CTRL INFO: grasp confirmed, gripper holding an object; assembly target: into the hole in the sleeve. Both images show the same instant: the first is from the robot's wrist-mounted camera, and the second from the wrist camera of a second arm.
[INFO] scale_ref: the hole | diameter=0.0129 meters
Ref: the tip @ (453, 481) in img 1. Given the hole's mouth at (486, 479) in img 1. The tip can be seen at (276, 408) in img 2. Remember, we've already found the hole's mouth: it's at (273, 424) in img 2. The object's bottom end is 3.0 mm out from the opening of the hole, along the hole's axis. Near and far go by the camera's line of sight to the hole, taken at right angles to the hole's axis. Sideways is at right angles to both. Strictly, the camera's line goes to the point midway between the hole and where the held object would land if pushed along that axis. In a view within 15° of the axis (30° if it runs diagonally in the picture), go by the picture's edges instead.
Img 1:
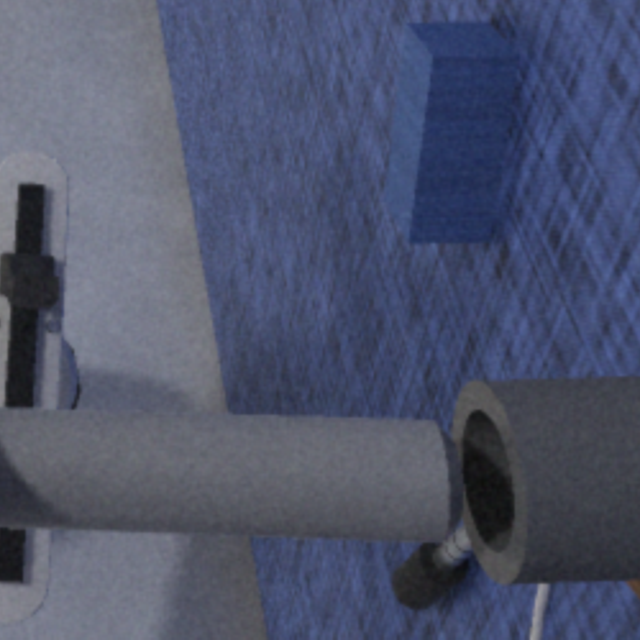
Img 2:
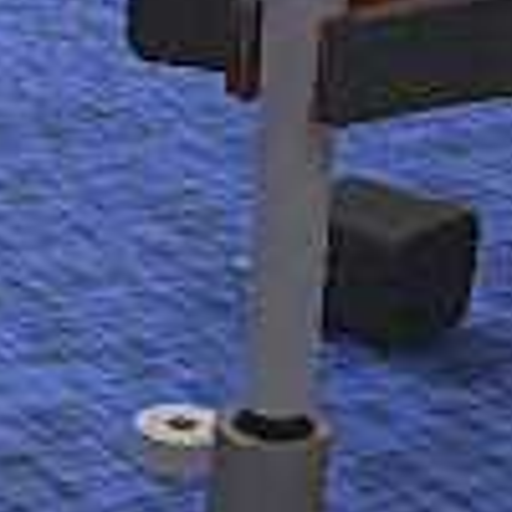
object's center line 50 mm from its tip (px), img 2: (298, 99)
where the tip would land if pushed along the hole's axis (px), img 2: (274, 426)
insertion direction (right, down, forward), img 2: [-0.05, 0.87, 0.49]
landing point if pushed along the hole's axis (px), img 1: (483, 480)
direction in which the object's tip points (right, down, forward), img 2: [0.01, 0.81, 0.58]
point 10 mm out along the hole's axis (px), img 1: (383, 483)
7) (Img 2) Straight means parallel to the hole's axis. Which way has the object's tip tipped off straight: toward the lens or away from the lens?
Away from the lens, by 6°.
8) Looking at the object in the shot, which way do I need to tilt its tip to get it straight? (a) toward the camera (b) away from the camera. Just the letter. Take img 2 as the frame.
a
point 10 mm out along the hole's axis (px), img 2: (280, 364)
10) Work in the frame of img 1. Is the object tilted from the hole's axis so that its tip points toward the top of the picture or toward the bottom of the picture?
down
